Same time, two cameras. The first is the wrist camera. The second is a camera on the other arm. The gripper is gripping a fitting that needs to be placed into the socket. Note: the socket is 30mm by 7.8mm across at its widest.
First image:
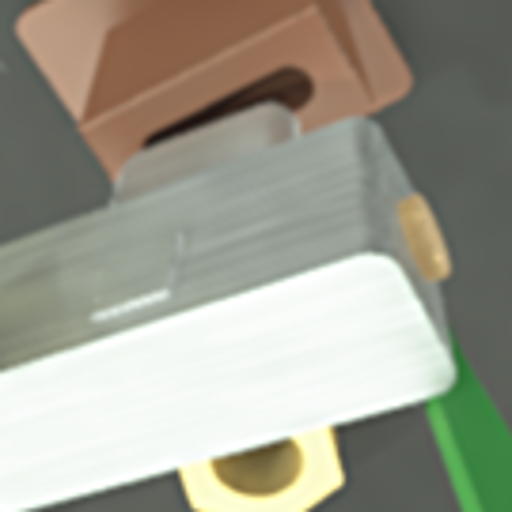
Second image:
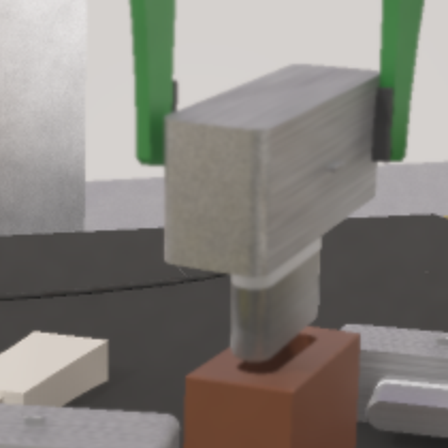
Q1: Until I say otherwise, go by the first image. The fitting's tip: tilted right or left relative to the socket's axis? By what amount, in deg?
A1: 4° right
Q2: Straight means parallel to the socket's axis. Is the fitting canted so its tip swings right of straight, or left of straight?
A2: Right
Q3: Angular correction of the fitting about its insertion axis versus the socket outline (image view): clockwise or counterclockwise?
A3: counterclockwise
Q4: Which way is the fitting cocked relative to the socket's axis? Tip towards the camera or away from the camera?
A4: Towards
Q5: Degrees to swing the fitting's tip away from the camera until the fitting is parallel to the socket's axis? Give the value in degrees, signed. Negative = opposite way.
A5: 4
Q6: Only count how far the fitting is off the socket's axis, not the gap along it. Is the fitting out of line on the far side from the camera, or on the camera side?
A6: On the far side from the camera, 2.3 mm.
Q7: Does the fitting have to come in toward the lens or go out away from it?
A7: in
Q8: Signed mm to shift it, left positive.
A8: -2.8 mm
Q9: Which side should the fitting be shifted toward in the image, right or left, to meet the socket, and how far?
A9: Right, 2.8 mm
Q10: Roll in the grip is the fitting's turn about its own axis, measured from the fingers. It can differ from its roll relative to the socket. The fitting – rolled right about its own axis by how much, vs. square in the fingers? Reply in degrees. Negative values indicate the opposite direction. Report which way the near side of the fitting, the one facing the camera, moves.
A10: -27
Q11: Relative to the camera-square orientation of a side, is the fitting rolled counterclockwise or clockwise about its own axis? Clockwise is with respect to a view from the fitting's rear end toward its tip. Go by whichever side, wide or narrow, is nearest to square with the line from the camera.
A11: Counterclockwise
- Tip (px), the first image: x=208, y=148
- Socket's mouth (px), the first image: x=226, y=120
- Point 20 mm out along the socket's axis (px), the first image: x=227, y=192
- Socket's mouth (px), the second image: x=278, y=352
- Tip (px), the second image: x=275, y=334
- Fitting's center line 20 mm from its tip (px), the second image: x=278, y=232
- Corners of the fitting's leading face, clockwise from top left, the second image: x=226, y=356, x=286, y=308, x=320, y=313, x=263, y=363
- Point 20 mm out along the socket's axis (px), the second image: x=282, y=249
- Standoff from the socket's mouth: 4.5 mm
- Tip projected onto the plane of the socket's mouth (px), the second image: x=275, y=357
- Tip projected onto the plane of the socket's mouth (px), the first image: x=208, y=133
